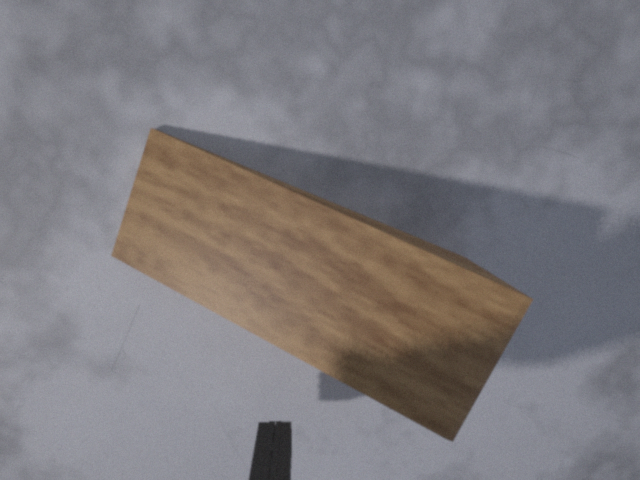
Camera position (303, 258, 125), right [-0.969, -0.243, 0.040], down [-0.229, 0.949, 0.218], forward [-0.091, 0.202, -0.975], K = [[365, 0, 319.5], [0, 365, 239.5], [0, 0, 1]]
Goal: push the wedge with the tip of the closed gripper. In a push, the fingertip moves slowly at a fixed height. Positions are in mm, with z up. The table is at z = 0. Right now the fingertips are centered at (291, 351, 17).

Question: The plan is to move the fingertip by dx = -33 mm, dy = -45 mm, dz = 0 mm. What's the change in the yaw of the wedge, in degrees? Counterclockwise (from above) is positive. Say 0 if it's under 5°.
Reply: 20

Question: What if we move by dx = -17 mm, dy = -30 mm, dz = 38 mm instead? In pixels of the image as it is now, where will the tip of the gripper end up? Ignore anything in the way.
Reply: (361, 460)
